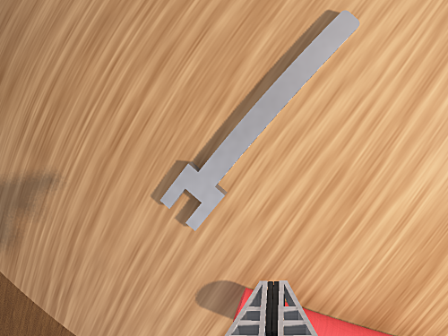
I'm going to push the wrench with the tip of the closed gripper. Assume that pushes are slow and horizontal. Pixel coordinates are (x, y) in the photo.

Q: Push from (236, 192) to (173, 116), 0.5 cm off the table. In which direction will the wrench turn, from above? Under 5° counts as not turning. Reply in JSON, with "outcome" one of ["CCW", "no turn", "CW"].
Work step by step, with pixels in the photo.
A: In the photo, it goes mostly up.
The center of mass is at (252, 125).
The push's line passes left of the center of mass.
Pushing up, left of the center of mass, turns it clockwise.
Answer: {"outcome": "CW"}
